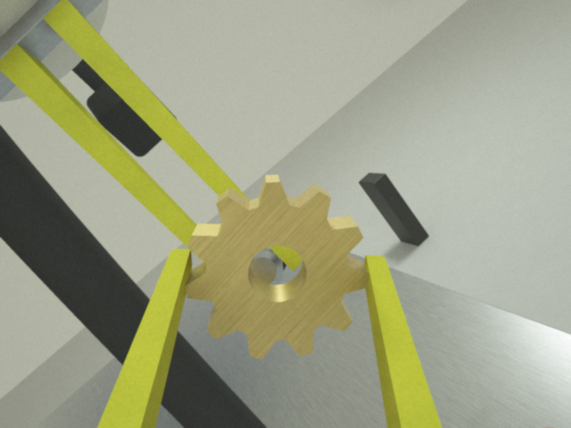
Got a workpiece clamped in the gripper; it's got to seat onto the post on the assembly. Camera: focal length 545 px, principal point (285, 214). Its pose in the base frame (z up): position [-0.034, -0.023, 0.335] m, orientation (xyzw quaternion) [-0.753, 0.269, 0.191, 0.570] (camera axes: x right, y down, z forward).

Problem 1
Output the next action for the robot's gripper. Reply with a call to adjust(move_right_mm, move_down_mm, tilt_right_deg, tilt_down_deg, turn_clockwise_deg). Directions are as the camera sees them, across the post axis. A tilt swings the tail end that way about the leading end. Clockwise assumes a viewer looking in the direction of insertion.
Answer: adjust(-4.0, 4.7, -2, -13, 0)
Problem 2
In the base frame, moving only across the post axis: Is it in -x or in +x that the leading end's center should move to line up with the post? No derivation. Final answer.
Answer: -x
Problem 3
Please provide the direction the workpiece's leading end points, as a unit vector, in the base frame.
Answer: [0.11, 0.99, -0.09]
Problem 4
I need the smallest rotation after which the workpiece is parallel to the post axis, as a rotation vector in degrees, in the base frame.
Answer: [-11, 2, 6]
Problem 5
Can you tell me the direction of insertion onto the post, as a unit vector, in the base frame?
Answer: [0.00, 0.96, -0.28]
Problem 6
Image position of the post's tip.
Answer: (262, 271)
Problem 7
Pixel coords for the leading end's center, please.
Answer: (275, 259)
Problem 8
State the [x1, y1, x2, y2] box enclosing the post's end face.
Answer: [248, 257, 276, 286]
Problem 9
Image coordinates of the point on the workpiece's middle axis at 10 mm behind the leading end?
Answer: (277, 271)
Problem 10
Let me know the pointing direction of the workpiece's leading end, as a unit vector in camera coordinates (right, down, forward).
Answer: [-0.05, -0.21, 0.98]
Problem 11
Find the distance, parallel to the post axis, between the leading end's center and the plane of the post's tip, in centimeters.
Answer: Can't tell exactly from nearly end-on: roughly 0.5 to 2.2 cm. A look from the side would settle it.
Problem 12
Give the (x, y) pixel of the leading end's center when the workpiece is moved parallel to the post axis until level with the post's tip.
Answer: (276, 255)
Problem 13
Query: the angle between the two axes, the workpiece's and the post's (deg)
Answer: 12.9°
